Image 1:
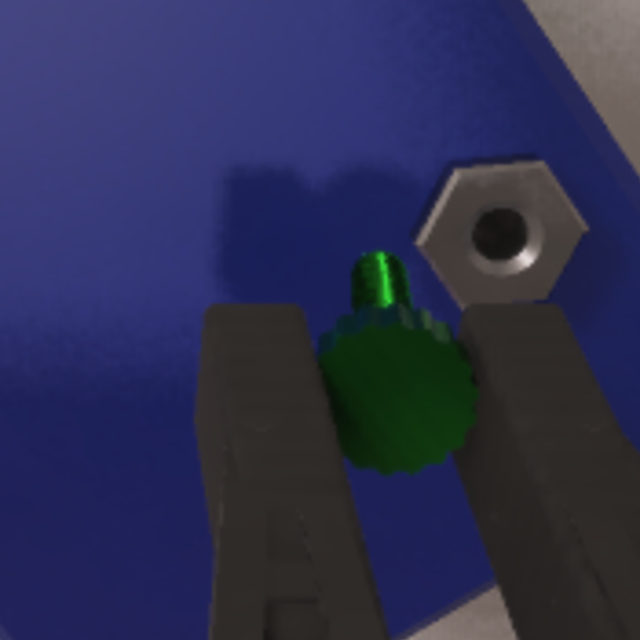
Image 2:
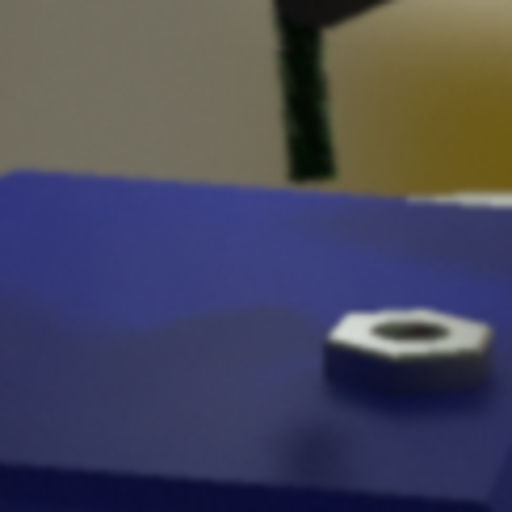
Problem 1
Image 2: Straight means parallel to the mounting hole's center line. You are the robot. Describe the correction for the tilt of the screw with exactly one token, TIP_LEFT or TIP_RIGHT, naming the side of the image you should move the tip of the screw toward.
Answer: TIP_LEFT
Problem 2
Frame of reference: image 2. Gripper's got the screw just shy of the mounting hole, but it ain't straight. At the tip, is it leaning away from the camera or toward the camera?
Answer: Toward
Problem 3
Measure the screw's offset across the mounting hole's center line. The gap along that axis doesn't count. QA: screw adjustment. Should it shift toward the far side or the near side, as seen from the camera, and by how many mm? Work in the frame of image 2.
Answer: Near side, 7.7 mm
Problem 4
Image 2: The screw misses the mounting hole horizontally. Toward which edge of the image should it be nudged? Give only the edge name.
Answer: right
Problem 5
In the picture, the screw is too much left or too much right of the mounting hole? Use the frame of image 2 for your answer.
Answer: Too much left
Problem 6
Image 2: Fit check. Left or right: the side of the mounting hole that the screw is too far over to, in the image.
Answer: Left
